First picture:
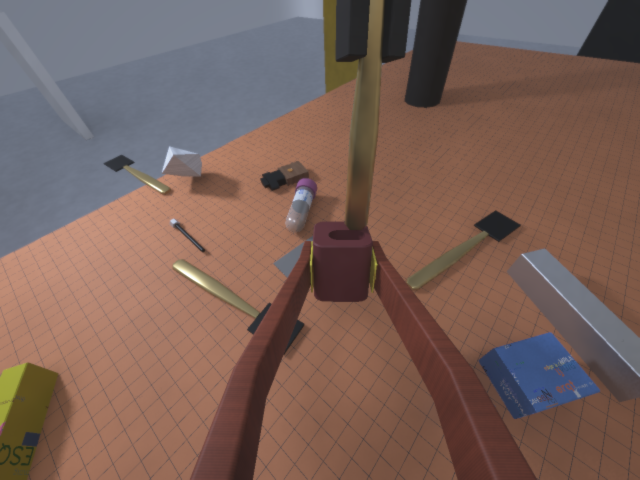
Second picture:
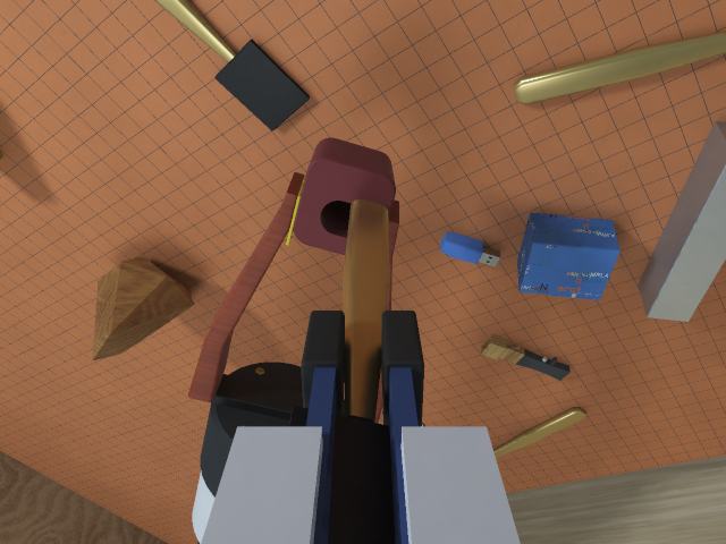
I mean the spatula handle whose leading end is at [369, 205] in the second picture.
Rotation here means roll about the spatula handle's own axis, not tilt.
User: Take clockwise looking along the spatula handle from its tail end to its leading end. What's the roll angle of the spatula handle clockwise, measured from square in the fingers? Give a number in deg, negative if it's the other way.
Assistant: 15

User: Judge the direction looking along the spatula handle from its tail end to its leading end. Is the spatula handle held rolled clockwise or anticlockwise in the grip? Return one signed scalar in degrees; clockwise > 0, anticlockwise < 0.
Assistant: 15

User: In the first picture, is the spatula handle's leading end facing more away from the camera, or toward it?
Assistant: Away

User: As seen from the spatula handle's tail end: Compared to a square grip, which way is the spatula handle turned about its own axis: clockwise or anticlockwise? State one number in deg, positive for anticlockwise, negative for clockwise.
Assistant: -15
